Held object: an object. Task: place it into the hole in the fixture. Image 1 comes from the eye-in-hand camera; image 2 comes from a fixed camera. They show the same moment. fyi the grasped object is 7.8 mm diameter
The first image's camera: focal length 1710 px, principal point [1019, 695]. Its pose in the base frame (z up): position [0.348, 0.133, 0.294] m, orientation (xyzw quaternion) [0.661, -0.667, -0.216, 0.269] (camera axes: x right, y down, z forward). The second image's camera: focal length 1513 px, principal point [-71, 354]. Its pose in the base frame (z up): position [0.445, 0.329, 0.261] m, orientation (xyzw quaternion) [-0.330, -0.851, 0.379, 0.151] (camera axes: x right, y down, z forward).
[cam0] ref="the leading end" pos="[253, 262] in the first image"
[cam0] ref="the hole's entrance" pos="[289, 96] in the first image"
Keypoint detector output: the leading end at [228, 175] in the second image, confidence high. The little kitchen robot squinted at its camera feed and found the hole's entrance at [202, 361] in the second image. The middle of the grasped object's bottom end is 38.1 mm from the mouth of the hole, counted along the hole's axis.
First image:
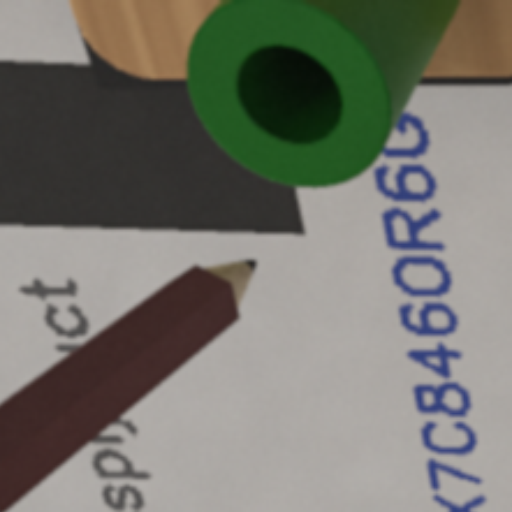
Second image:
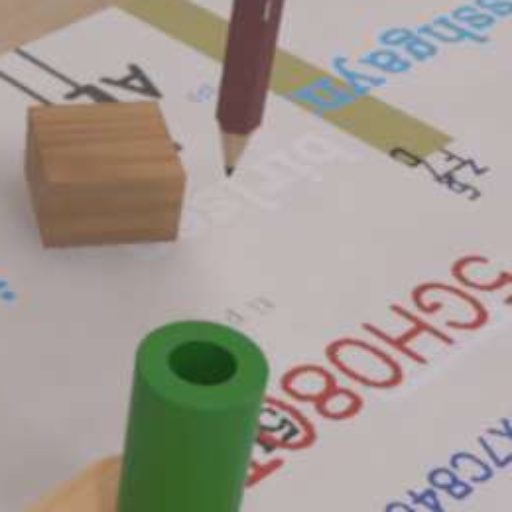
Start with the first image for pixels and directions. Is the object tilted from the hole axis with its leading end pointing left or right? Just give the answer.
right
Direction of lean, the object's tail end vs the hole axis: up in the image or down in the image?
up
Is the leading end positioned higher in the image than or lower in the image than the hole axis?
lower
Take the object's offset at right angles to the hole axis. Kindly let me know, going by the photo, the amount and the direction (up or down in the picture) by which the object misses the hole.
Down, 4.7 mm
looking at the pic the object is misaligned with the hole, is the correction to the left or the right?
to the left
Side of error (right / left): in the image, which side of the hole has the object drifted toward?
Right
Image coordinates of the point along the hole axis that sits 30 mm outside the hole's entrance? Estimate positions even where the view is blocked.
[223, 194]
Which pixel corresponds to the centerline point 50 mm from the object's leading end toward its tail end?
[25, 438]
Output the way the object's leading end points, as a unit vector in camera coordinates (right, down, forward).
[0.02, -0.53, 0.85]
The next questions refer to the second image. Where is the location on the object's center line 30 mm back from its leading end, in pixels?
[251, 41]
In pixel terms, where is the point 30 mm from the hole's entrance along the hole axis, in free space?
[224, 234]
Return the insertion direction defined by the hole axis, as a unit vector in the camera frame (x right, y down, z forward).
[-0.01, 0.74, 0.67]
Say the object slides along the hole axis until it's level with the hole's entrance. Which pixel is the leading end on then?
[200, 340]
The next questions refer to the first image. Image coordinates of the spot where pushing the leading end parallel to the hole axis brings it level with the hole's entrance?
[332, 130]
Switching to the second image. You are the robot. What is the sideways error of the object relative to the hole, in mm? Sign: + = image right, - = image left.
-1.0 mm
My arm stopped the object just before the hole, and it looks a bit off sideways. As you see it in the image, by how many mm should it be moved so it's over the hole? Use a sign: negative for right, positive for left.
-1.0 mm
